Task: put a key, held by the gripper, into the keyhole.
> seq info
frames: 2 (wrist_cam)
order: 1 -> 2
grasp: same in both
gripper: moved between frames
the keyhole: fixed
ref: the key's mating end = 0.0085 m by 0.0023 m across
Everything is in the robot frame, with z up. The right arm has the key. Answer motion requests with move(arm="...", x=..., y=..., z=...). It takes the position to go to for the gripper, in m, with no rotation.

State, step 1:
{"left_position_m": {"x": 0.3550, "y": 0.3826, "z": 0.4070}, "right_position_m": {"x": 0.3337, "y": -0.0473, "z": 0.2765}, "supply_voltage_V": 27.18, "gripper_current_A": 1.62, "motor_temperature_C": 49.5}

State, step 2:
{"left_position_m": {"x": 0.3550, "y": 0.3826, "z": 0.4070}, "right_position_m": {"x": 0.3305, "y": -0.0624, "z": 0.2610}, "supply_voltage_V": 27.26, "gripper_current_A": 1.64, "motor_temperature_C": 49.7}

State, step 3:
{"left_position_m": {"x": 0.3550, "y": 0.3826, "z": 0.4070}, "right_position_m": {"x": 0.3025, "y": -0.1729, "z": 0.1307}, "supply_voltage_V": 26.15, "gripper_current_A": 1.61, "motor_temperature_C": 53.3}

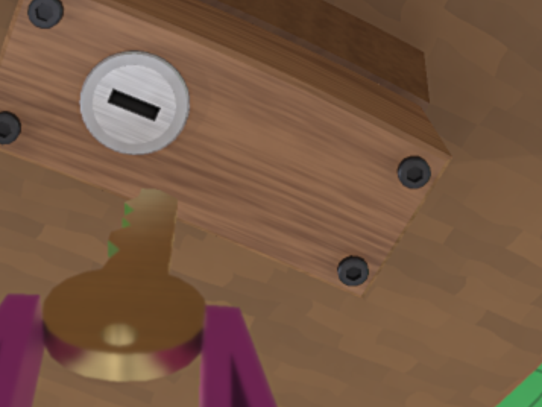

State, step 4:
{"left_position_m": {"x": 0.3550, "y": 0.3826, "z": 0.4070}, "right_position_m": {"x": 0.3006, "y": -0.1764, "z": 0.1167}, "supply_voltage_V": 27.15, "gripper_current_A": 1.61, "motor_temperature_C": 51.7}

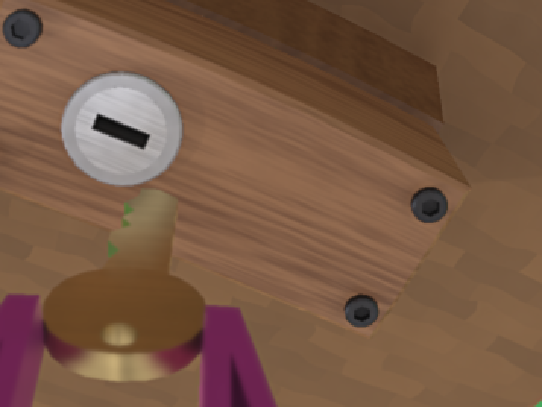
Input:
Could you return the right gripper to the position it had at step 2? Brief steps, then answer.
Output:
Now at {"x": 0.3006, "y": -0.1764, "z": 0.1167}
Move by {"x": 0.0299, "y": 0.1140, "z": 0.1443}
x: 0.3006 + 0.0299 = 0.3305
y: -0.1764 + 0.1140 = -0.0624
z: 0.1167 + 0.1443 = 0.2610
Answer: move(arm="right", x=0.3305, y=-0.0624, z=0.2610)

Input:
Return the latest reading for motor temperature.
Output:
51.7 C
